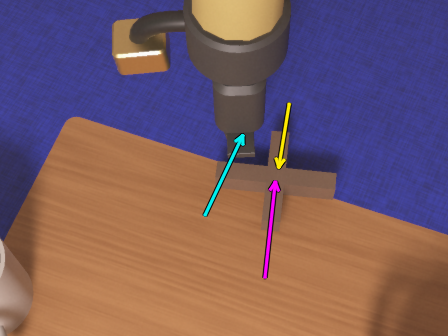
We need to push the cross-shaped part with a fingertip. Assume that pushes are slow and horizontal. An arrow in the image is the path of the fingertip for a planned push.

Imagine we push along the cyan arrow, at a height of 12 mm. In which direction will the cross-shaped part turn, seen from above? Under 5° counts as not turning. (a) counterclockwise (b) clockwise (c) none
b
